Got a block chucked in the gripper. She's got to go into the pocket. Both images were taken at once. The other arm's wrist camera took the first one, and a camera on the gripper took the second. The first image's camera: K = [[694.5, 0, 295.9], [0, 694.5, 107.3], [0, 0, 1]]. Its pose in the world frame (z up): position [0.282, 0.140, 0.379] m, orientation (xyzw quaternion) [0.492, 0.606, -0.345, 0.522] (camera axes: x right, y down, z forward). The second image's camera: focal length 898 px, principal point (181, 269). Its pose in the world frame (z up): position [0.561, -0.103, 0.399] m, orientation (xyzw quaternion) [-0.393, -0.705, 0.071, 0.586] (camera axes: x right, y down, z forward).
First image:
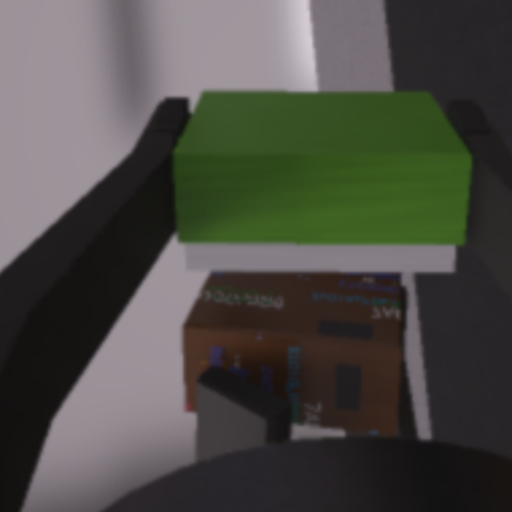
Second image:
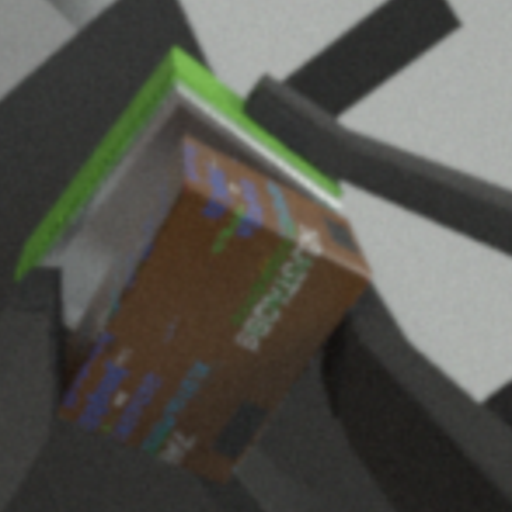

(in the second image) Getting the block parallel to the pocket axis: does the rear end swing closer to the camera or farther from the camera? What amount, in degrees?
0.0°
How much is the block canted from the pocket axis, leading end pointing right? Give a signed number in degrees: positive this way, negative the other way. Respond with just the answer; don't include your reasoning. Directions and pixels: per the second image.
0.0
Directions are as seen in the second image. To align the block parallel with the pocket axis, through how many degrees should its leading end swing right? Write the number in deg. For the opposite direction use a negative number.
0.0
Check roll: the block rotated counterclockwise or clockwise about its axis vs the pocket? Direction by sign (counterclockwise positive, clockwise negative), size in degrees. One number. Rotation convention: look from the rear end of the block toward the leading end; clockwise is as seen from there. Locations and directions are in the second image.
8.7
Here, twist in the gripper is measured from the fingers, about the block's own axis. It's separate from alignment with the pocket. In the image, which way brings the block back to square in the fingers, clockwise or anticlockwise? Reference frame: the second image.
anticlockwise
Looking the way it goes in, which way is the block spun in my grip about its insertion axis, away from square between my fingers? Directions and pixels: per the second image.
Clockwise
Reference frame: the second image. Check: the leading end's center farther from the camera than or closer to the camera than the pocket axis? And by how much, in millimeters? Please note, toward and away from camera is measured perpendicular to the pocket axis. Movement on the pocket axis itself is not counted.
1.0 mm closer
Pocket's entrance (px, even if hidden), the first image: (316, 226)
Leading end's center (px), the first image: (300, 291)
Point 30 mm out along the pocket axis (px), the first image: (314, 320)
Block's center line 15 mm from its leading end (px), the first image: (299, 337)
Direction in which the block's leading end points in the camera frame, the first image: [0.01, -0.95, -0.30]
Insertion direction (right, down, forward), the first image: [0.01, -0.95, -0.30]
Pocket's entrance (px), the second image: (175, 252)
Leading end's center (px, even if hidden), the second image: (202, 282)
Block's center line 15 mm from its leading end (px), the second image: (204, 315)
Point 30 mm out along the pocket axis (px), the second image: (177, 313)
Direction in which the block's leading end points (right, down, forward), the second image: [-0.01, -0.44, 0.90]
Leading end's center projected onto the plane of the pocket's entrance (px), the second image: (199, 247)
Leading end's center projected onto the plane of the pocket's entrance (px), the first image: (300, 233)
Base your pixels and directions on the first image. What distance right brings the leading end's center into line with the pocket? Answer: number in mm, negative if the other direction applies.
4.3
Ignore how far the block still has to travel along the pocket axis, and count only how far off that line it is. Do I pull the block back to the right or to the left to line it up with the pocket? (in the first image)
right
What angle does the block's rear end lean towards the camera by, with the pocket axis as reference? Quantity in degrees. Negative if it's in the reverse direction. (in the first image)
0.0
